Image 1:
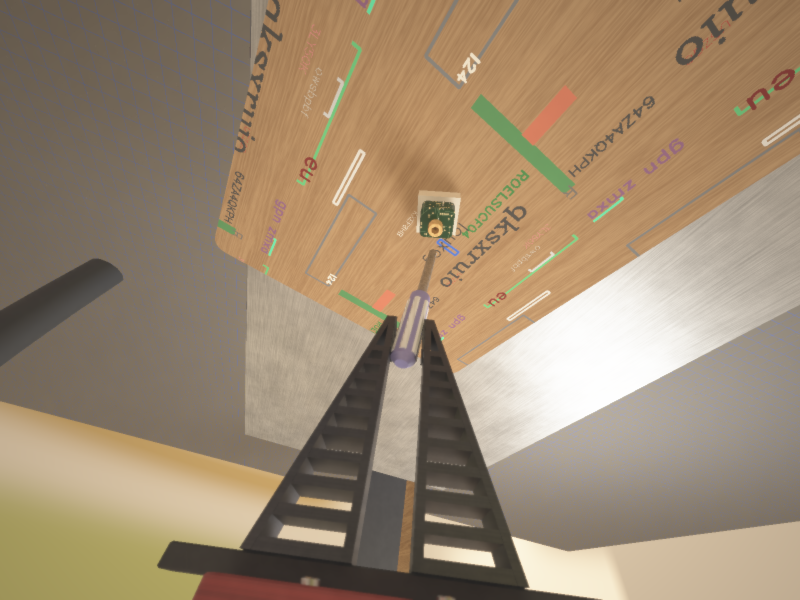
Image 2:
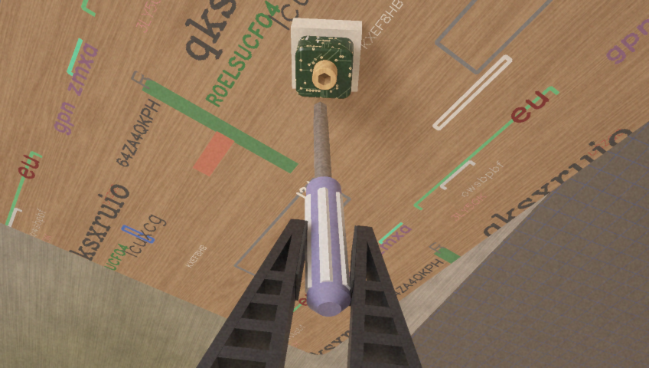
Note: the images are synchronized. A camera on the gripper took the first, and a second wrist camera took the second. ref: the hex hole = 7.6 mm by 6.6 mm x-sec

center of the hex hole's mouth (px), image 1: (435, 230)
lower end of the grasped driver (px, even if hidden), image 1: (432, 252)
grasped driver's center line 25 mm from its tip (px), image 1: (428, 269)
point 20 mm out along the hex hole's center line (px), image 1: (434, 241)
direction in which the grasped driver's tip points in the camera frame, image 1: [0.21, -0.62, 0.75]
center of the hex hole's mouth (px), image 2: (324, 79)
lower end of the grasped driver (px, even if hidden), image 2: (320, 107)
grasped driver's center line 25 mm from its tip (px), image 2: (321, 137)
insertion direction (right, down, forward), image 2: [0.06, -0.64, 0.76]
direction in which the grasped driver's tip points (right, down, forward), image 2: [-0.03, -0.65, 0.76]
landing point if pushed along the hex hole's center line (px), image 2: (324, 74)
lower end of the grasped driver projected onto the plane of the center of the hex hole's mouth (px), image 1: (434, 233)
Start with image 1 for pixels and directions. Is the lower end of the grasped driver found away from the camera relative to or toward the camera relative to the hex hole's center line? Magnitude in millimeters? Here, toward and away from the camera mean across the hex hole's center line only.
away, 2.9 mm
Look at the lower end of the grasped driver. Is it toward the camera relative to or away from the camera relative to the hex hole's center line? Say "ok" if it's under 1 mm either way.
away
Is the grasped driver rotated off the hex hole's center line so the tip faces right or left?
right
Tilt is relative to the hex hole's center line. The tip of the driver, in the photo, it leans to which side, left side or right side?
right
